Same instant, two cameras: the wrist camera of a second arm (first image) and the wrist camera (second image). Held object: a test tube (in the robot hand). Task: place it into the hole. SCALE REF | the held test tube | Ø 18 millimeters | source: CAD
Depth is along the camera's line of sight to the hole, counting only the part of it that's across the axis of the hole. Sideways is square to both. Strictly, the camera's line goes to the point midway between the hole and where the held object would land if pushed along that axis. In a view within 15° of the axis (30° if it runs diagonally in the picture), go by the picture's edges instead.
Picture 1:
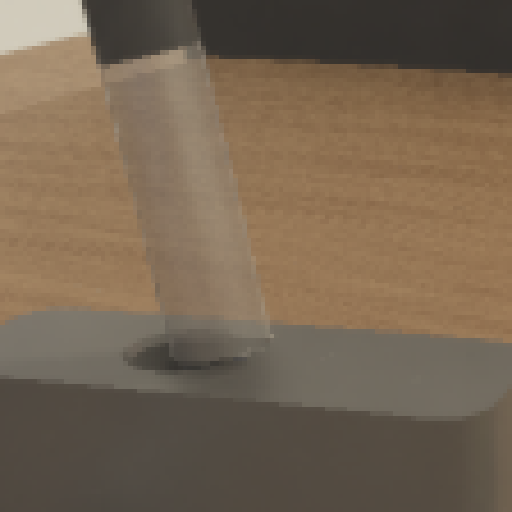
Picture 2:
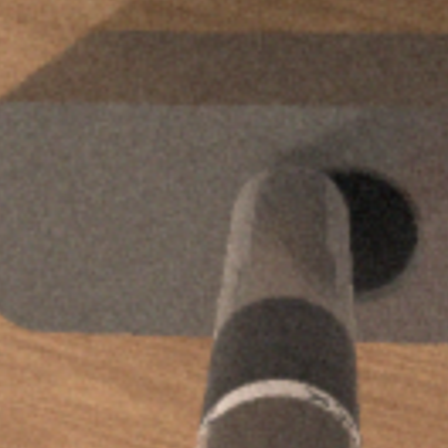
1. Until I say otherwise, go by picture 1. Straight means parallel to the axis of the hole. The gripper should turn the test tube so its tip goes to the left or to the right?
So the tip goes to the left.

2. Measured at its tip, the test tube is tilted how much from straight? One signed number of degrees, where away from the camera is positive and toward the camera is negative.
-5°

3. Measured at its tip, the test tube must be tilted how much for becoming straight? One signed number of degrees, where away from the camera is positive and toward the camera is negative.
+5°

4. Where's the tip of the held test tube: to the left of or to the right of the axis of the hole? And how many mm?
7.0 mm right

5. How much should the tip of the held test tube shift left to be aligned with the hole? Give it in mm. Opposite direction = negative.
+7.0

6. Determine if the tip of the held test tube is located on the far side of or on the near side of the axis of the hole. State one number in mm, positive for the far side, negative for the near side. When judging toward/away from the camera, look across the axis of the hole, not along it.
-7.3

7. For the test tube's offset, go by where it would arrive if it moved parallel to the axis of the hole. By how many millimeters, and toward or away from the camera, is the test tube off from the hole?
7.3 mm toward the camera.
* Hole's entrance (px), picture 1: [184, 350]
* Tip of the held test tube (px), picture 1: [223, 352]
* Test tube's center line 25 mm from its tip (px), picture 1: [190, 218]
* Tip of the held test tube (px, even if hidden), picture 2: [290, 218]
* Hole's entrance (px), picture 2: [353, 235]
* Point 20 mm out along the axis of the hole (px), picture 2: [334, 281]
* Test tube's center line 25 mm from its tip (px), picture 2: [288, 276]
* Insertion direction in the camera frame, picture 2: [0.12, -0.48, 0.87]
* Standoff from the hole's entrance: 1.4 mm
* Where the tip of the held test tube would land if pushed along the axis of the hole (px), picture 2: [292, 215]
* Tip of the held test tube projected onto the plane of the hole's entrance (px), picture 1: [223, 359]
